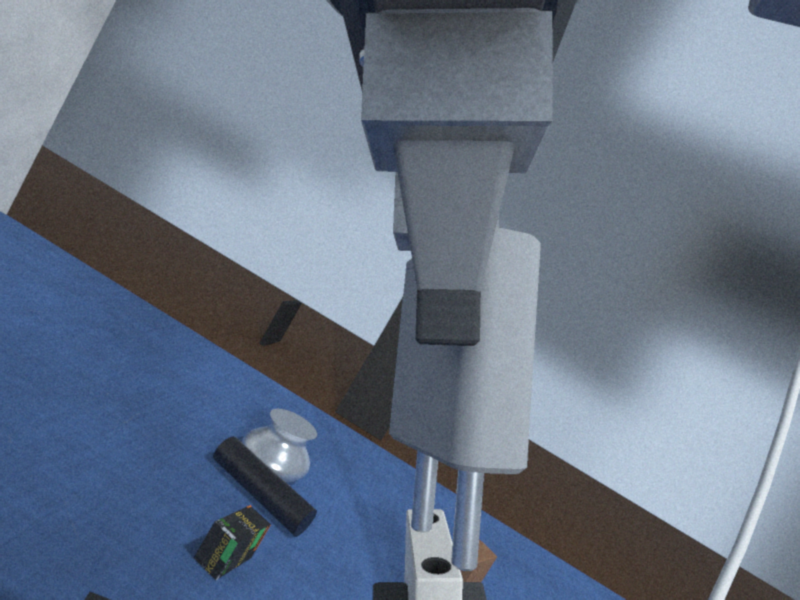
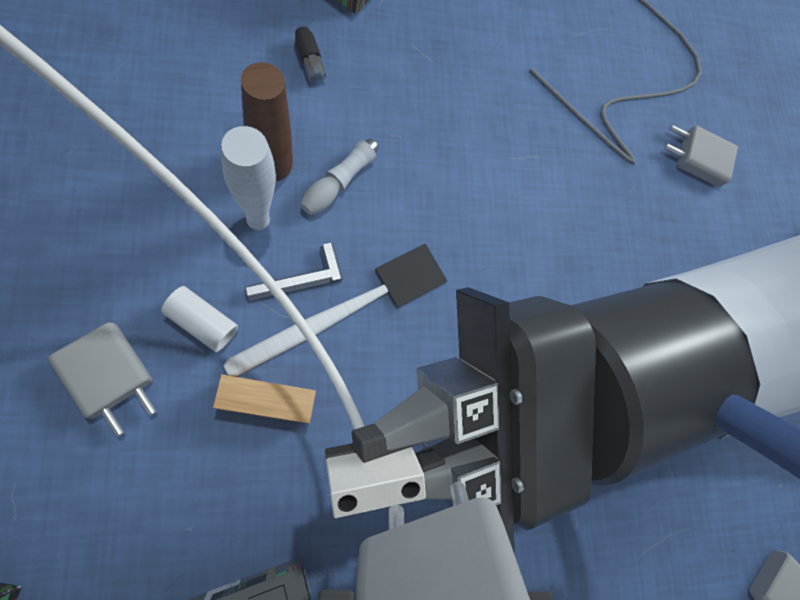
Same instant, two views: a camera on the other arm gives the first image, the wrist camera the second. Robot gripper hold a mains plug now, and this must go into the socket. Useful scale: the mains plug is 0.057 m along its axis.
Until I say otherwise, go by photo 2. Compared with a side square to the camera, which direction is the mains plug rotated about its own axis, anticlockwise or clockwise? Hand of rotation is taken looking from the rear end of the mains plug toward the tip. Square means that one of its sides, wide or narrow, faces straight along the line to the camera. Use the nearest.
anticlockwise
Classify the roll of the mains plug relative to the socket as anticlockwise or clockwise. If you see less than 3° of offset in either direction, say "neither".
anticlockwise
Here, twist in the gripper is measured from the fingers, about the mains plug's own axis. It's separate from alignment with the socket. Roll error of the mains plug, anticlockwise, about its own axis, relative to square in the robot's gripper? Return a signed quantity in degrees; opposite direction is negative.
24
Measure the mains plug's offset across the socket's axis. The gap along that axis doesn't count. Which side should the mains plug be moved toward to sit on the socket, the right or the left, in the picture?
left
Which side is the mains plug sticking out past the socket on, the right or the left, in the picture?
right
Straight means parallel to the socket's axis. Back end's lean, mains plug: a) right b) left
b
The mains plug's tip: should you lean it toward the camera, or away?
toward
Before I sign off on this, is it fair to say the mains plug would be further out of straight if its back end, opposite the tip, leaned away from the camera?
No
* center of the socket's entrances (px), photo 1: [431, 539]
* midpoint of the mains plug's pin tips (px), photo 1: [440, 546]
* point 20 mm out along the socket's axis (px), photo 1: [433, 446]
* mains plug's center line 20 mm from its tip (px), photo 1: [449, 436]
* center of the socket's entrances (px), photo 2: [379, 496]
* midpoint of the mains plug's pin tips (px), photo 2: [426, 498]
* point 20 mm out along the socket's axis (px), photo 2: [393, 545]
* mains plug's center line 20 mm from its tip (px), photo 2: [432, 546]
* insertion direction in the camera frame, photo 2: [-0.21, -0.26, 0.94]
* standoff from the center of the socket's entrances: 5.6 mm
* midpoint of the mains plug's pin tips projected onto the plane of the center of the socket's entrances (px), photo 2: [421, 487]
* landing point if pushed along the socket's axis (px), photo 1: [439, 576]
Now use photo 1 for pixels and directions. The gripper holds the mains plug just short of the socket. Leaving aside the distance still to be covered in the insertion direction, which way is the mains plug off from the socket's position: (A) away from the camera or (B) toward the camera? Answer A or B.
B
